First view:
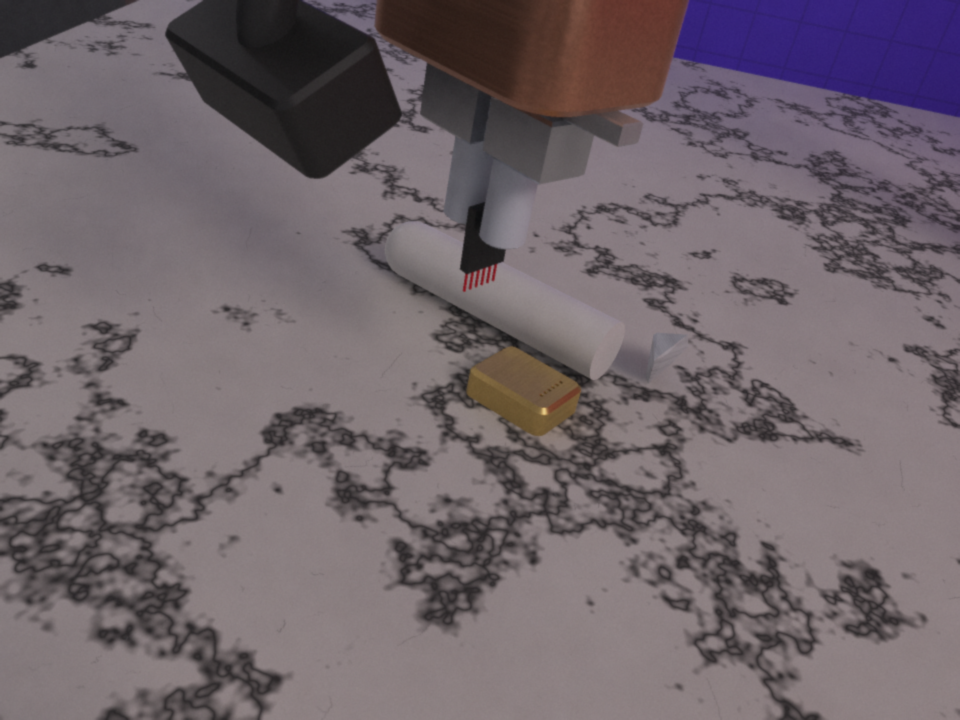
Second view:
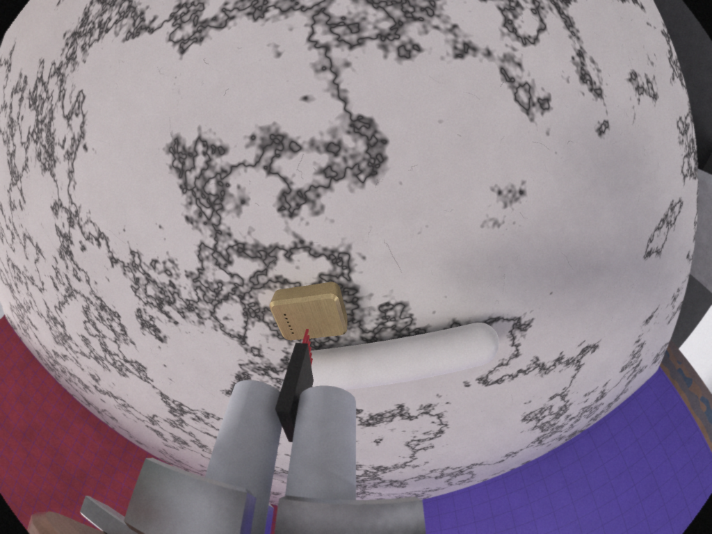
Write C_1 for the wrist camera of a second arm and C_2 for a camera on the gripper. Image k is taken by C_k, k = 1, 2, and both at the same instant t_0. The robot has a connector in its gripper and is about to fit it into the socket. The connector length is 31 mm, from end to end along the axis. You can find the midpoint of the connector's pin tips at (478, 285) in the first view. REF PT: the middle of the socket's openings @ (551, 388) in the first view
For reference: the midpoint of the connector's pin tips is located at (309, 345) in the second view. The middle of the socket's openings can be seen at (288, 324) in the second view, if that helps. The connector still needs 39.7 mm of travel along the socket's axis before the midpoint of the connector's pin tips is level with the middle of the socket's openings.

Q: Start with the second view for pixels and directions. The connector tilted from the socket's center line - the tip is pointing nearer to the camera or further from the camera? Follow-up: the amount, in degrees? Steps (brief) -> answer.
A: Tip at (309, 345)
30 mm back along its center line: (289, 425)
If it were straight, that would be at (295, 429)
The difference has a component of 2.8 px nearer to the camera
At about 1.57 px/mm, that's 2.8 / 1.57 = 1.8 mm
Its rear end leans asin(1.8 / 30) = 3° that way, so its tip points further from the camera
Answer: further, 3°

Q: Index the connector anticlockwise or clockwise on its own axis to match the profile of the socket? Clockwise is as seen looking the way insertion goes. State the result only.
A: anticlockwise

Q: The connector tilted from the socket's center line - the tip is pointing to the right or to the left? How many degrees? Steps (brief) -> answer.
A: Tip at (309, 345)
30 mm back along its center line: (289, 425)
If it were straight, that would be at (295, 429)
The difference has a component of 6.6 px to the left
At about 4.1 px/mm, that's 6.6 / 4.1 = 1.6 mm
Its rear end leans asin(1.6 / 30) = 3° that way, so its tip points to the right
Answer: right, 3°

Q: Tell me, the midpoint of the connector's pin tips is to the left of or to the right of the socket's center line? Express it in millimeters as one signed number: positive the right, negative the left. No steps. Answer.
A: 9.9

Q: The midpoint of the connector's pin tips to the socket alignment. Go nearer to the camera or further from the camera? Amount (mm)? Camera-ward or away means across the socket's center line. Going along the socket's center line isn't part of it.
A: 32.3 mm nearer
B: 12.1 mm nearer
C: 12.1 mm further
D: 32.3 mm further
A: D

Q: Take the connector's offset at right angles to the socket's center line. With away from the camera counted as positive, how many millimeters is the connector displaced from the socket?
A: -32.3 mm
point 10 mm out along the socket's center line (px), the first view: (557, 366)
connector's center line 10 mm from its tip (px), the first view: (482, 260)
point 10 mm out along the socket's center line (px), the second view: (284, 338)
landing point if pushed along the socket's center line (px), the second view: (322, 279)
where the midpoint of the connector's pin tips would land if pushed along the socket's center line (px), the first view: (460, 381)

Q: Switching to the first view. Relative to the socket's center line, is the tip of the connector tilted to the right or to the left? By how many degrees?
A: right, 1°
